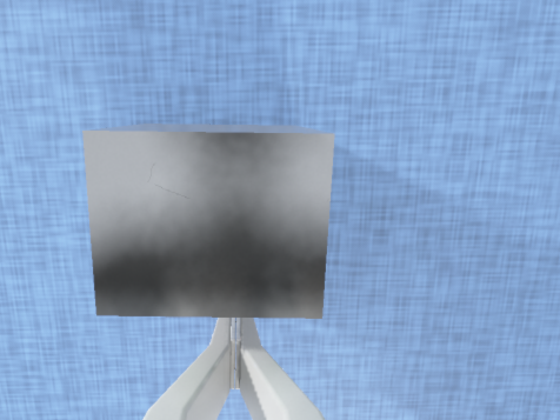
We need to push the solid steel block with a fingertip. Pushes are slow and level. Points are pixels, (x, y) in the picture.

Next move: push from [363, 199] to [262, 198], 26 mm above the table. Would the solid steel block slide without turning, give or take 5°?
Yes

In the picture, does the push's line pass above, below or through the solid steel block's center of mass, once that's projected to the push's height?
Through it

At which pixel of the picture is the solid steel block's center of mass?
[216, 201]
